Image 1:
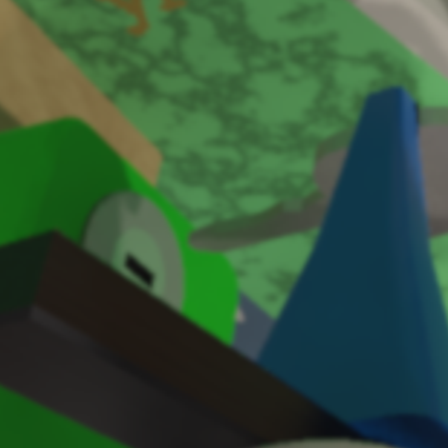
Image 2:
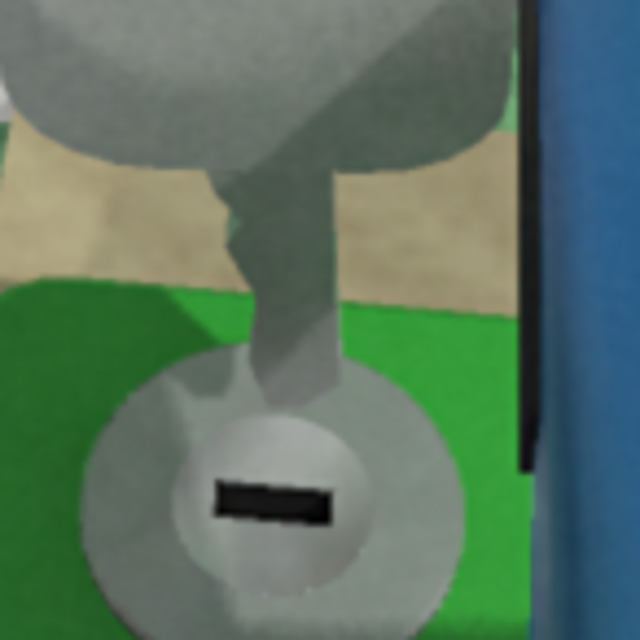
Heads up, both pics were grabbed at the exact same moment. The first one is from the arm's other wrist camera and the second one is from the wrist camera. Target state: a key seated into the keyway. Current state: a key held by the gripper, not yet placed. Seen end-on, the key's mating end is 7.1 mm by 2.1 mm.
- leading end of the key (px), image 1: (192, 240)
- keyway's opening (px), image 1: (139, 270)
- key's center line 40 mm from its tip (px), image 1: (428, 176)
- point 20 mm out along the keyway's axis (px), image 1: (256, 249)
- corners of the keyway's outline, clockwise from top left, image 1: (126, 250), (155, 274), (151, 290), (122, 266)
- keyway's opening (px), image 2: (273, 504)
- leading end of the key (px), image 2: (284, 392)
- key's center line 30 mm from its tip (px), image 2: (259, 99)
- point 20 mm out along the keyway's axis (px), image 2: (294, 350)
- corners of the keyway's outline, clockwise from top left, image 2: (215, 479), (334, 490), (331, 528), (212, 517)
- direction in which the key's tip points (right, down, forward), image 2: [0.08, 0.57, 0.82]
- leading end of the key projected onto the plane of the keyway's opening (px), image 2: (276, 455)
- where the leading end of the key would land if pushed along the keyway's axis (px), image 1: (143, 250)
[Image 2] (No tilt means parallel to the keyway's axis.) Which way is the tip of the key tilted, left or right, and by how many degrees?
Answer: Right, 6 degrees
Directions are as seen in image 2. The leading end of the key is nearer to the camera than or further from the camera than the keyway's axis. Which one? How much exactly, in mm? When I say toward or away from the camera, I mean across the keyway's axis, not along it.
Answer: further, 3.6 mm
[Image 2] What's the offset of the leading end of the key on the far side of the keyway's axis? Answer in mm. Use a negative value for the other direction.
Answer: 3.6
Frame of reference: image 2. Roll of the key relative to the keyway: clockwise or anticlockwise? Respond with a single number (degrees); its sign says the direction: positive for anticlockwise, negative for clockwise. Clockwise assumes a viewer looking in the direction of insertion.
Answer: 1
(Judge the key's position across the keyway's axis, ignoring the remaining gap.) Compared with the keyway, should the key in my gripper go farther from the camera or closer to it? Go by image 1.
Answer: It should go closer to the camera.
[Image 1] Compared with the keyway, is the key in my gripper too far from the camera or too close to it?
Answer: It's too far from the camera.
